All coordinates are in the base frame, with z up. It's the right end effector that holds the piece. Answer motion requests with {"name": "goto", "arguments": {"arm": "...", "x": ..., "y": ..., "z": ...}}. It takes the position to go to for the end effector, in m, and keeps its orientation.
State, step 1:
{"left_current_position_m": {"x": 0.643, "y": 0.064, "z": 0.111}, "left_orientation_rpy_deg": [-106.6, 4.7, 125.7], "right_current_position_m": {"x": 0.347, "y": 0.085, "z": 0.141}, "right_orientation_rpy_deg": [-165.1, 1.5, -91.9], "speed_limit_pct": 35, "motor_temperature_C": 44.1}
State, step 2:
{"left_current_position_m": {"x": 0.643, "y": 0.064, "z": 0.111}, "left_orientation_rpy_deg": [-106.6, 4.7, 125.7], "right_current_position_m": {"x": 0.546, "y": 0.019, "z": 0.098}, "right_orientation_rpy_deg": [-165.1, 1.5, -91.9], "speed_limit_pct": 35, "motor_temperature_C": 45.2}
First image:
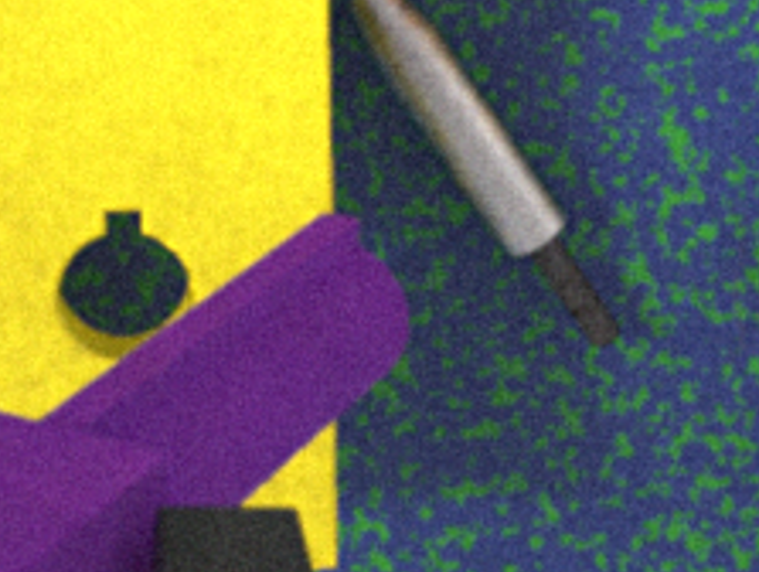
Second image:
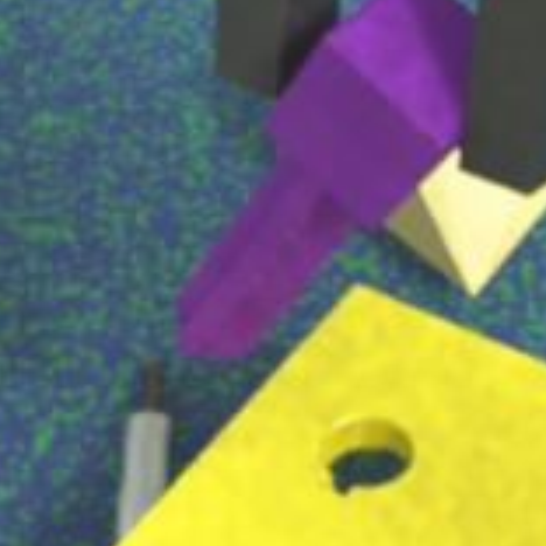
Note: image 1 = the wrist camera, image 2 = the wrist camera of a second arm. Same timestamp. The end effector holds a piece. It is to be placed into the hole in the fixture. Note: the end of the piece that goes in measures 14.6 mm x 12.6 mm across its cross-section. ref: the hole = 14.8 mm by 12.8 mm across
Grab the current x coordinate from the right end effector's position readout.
0.546
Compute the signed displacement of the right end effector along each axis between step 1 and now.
{"x": 0.199, "y": -0.066, "z": -0.043}
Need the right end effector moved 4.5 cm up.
{"name": "goto", "arguments": {"arm": "right", "x": 0.546, "y": 0.019, "z": 0.143}}
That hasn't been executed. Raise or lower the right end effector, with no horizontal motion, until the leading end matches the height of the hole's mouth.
{"name": "goto", "arguments": {"arm": "right", "x": 0.546, "y": 0.019, "z": 0.074}}
